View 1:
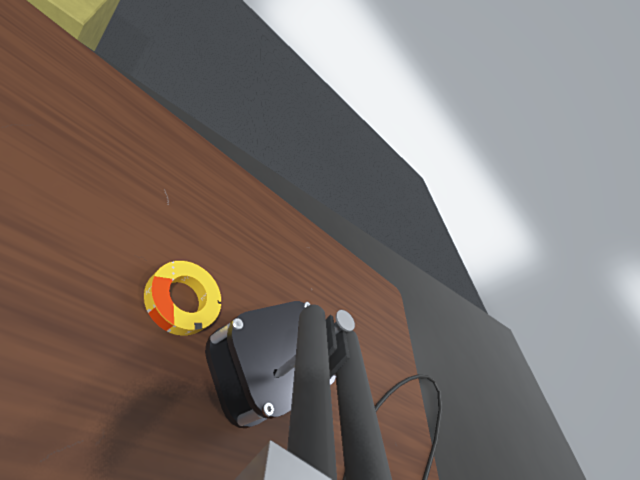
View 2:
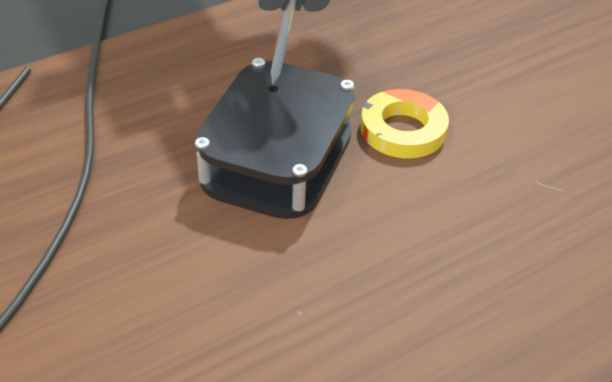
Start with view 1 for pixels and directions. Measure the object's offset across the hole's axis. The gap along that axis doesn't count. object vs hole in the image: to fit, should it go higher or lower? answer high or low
high

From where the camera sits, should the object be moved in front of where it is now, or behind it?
behind

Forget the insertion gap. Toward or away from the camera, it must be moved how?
Away from the camera

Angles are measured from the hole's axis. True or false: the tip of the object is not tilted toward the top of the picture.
True

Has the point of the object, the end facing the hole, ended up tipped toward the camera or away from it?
Away from it

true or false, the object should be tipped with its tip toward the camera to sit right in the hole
true

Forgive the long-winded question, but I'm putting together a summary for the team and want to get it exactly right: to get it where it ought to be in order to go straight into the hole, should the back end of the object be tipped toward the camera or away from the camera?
Away
